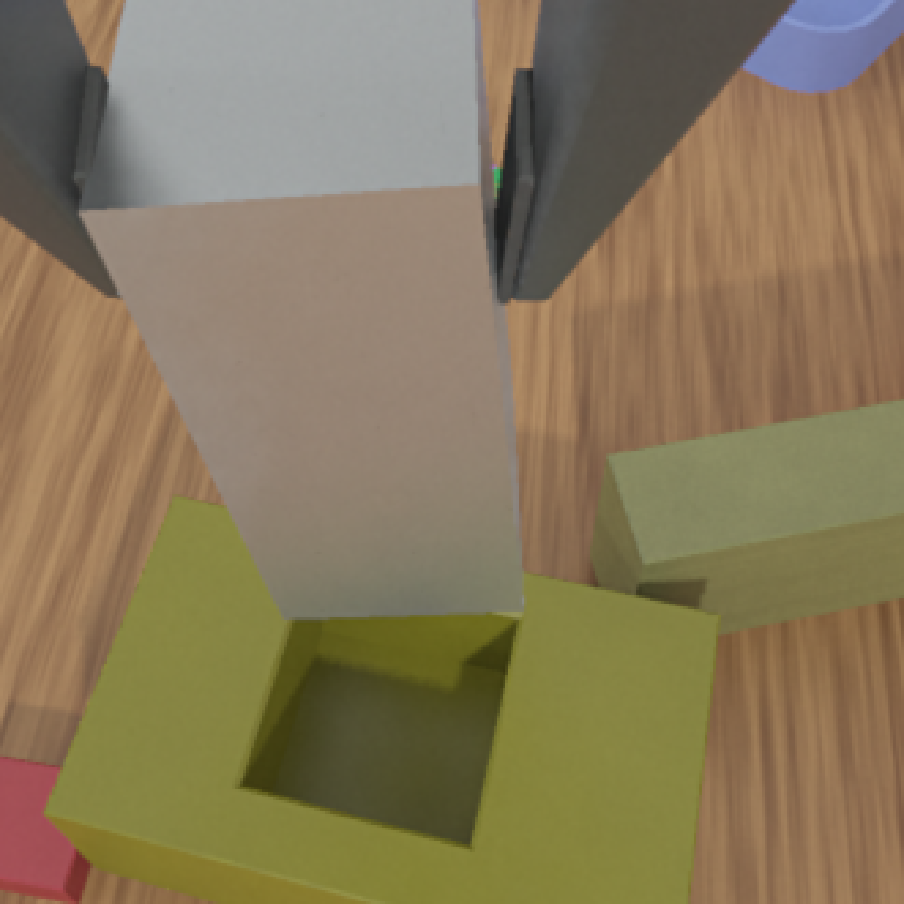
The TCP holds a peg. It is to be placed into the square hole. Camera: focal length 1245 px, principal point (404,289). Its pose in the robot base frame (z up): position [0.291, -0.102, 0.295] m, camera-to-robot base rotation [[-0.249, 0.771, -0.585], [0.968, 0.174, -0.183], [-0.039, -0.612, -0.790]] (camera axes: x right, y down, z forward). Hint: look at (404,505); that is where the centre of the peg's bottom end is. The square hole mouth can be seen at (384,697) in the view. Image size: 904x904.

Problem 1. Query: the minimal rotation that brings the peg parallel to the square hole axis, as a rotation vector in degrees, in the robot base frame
[-4, -2, 0]

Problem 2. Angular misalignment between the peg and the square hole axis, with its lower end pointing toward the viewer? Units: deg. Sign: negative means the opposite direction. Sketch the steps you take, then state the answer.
Lower end at (404,505)
50 mm back along its center line: (365,353)
If it were straight, that would be at (391,348)
The difference has a component of 1.4 px toward the viewer
At about 5.44 px/mm, that's 1.4 / 5.44 = 0.3 mm
Its back end leans asin(0.3 / 50) = 0° that way
Final answer: 0

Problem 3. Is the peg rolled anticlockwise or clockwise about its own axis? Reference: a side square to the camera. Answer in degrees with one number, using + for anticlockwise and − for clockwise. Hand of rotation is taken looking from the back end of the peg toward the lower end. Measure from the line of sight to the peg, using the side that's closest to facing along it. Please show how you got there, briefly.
Across its lower end, its midline runs from (291,510) to (519,500)
Square to the camera, that would run from (292,535) to (514,476)
So it's rolled about 14° clockwise
Final answer: -14

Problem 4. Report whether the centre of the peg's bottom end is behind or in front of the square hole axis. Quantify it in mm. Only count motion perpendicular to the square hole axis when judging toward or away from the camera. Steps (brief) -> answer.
Lower end at (404,505), square hole at (384,697)
Gap along the axis ≈ 46.4 mm
Pushed straight in, it lands at (412,609)
Its miss has a component of 83.5 px away from the viewer
Scale that way ≈ 4.67 px/mm
Offset = 83.5 / 4.67 = 17.9 mm
Final answer: Behind, 17.9 mm

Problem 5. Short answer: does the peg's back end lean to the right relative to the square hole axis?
No

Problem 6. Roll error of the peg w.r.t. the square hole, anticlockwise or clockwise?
Anticlockwise

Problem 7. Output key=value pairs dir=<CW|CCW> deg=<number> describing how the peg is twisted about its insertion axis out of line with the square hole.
dir=CCW deg=14

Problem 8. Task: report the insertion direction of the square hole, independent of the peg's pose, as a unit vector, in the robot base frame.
[0.00, 0.00, -1.00]

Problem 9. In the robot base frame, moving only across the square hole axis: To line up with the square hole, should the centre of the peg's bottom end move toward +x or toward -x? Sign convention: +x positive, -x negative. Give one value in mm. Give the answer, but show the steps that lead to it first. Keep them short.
Move to the right ≈ -7.9 mm, along [-0.35, 0.94, 0.00]
Move away from the viewer ≈ -17.9 mm, along [-0.94, -0.35, 0.00]
x: -7.9 × -0.35 + -17.9 × -0.94 = 19.6 mm
Final answer: 19.6

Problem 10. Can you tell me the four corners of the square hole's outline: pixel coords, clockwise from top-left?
(309,569), (519,616), (471,844), (239,783)

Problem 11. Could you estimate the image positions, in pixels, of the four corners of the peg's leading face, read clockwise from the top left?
(298,413), (514,401), (524,611), (283,619)

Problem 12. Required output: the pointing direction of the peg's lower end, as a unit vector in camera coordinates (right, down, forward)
[0.12, 0.60, 0.79]
